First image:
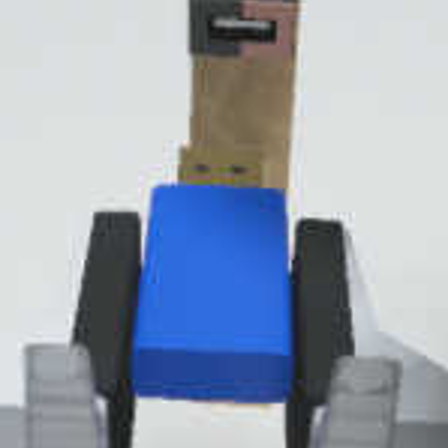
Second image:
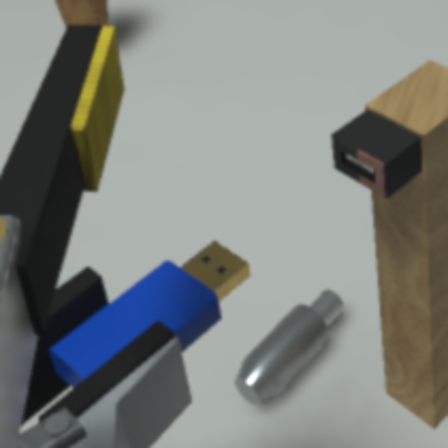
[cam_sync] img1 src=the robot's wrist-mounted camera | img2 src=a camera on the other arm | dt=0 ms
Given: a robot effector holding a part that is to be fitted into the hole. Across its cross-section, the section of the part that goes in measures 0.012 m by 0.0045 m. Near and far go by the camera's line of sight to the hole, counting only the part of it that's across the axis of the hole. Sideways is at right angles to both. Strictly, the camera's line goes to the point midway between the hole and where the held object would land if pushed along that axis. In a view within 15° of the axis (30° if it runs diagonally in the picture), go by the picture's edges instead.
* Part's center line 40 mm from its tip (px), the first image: [212, 349]
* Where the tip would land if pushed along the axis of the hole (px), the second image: [355, 166]
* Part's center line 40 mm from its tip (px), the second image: [95, 368]
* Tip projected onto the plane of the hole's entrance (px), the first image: [237, 30]
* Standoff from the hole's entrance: 43 mm
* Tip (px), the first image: [220, 160]
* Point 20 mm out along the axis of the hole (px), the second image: [303, 207]
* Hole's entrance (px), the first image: [241, 30]
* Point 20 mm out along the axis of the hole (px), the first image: [234, 84]

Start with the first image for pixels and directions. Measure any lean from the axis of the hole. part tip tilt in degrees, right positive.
-2.7

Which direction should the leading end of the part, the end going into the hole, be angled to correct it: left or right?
right
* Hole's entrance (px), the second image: [357, 167]
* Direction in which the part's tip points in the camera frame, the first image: [0.03, -0.67, 0.75]
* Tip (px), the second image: [232, 257]
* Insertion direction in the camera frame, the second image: [0.70, -0.41, 0.59]
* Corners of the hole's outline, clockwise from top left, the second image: [340, 150], [374, 169], [375, 184], [341, 164]

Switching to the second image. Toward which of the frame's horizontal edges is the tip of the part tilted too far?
Toward the top edge

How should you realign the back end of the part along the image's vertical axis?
Tilt it up
